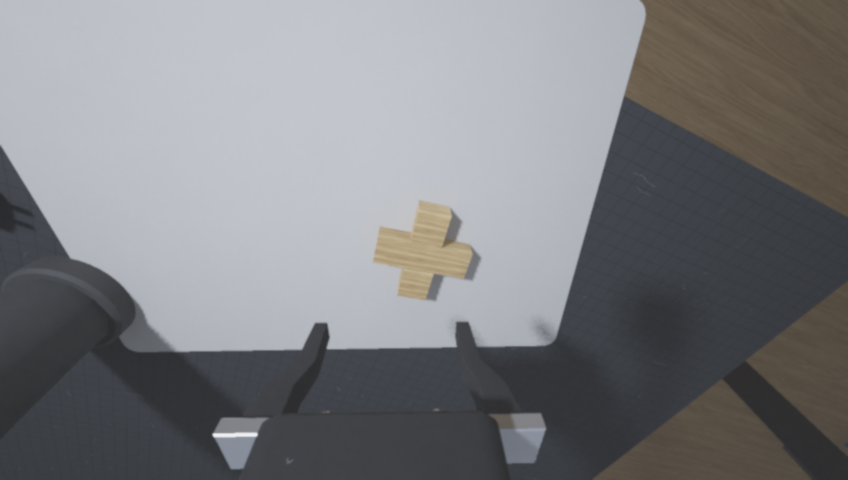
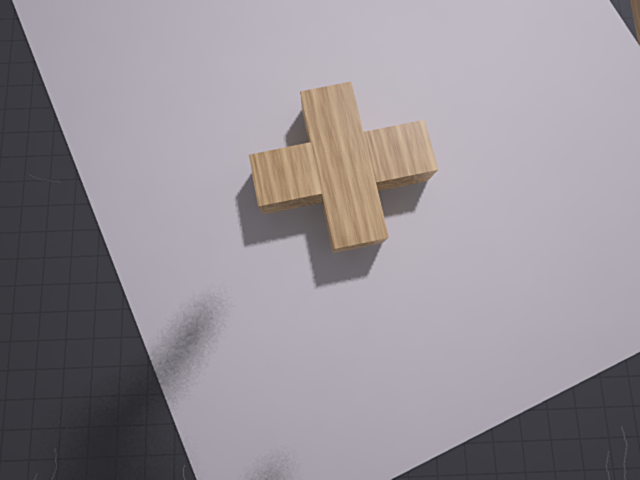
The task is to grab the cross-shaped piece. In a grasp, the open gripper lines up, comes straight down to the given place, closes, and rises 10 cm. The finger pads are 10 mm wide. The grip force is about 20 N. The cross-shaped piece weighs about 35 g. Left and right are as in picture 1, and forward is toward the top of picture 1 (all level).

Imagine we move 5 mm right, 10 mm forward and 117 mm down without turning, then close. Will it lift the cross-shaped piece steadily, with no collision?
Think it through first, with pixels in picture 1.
Open fingertips: (368, 208) and (446, 208)
Their height above the table: 12 mm
Way in: a finger hits the cross-shaped piece at (447, 214).
Answer: No.

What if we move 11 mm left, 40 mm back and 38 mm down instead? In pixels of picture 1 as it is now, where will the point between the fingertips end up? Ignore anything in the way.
(380, 333)

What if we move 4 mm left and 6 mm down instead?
(384, 321)

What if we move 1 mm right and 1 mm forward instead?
(395, 327)

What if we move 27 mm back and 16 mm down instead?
(396, 345)
